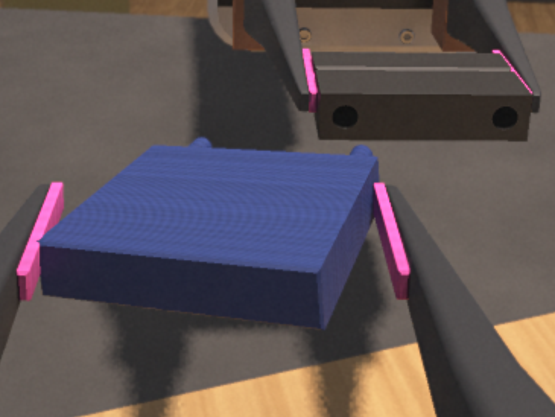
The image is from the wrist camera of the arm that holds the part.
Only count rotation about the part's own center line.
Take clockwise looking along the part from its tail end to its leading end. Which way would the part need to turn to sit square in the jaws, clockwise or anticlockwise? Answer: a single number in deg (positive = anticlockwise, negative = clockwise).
-6
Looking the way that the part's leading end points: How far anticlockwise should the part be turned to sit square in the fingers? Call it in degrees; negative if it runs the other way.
-6
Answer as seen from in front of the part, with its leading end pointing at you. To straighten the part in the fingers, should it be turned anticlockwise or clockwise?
Anticlockwise
